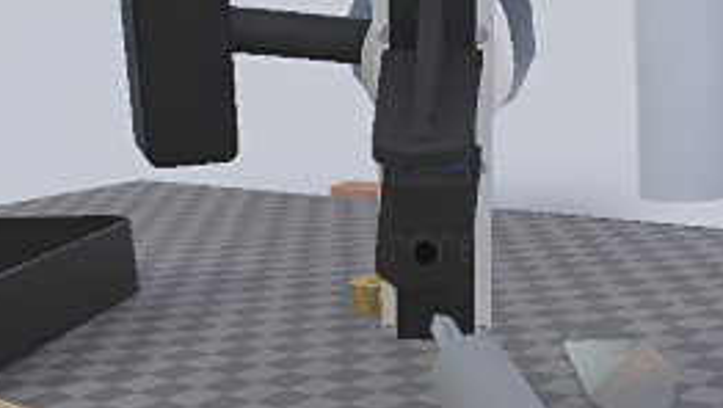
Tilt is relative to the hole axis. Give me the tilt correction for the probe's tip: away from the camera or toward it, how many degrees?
Toward the camera, 3°

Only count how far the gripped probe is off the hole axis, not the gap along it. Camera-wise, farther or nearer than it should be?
Farther

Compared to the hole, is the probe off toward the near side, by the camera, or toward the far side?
Toward the far side, 3 mm.

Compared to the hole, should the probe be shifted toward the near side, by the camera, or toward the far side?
Toward the near side, 3 mm.

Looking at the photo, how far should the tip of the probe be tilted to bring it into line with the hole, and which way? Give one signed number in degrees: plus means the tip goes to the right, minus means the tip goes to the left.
12°

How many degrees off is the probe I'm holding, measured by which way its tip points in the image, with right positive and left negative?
-12°

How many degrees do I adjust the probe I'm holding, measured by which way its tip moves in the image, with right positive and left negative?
12°

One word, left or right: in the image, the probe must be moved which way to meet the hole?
left

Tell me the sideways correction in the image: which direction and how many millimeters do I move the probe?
Left, 3 mm
